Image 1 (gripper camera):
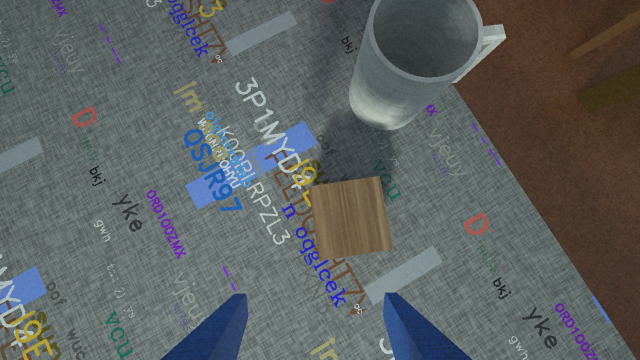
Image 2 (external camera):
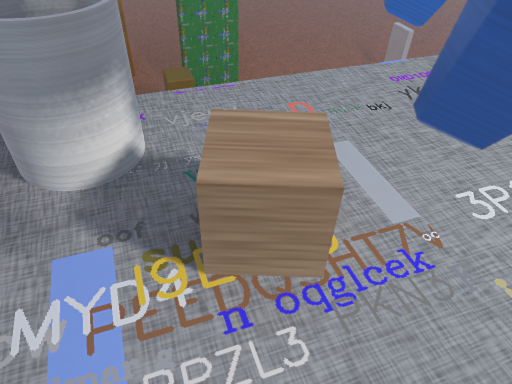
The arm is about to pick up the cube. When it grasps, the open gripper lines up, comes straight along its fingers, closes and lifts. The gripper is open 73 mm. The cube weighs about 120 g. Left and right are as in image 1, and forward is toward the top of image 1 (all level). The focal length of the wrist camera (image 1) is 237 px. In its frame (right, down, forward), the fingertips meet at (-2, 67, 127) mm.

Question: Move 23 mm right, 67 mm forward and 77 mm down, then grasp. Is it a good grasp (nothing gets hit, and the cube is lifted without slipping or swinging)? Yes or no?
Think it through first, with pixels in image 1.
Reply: Open fingertips: (301, 191) and (382, 191)
Their height above the table: 35 mm
Way in: clear.
The fingers overlap it by 28 mm from their tips.
Width at the pads: 61 mm
Once gripped, the pads press on it about 5° from head-on.
Weight: about 120 g
Center of mass: (345, 216)
The pads can hold that.
Answer: Yes

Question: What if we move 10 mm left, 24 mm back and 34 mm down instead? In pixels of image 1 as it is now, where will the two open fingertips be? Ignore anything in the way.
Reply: (245, 321) and (355, 320)

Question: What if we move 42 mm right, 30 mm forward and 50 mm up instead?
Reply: (331, 269) and (541, 268)

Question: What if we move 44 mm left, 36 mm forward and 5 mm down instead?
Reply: (174, 234) and (302, 234)

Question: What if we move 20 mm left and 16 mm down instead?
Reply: (221, 294) and (343, 293)

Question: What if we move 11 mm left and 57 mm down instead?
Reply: (254, 275) and (348, 274)

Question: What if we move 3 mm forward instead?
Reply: (247, 298) and (383, 297)

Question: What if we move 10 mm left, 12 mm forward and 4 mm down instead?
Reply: (232, 279) and (363, 278)
